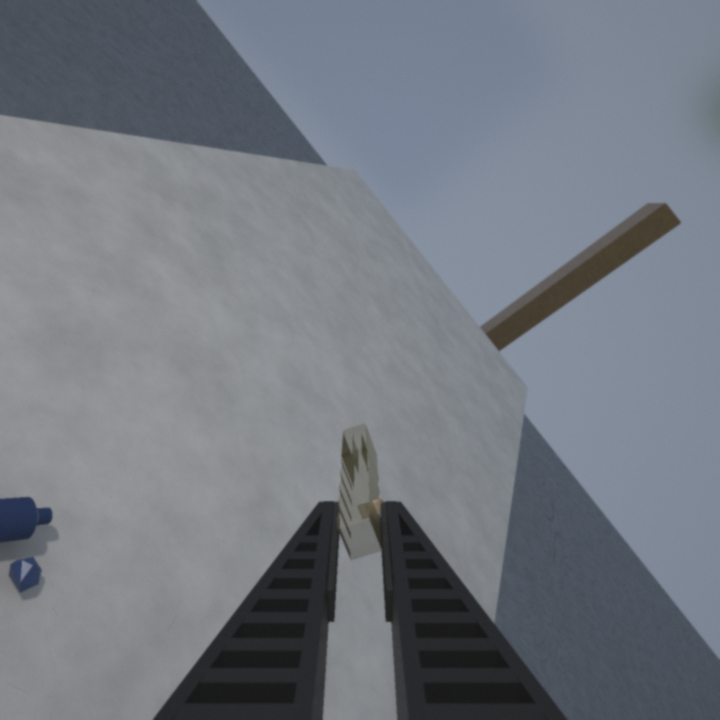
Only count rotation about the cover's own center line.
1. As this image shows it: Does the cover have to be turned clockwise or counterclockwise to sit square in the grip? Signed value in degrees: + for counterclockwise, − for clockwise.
-19

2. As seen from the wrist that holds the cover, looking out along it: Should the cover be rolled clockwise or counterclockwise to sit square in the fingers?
clockwise
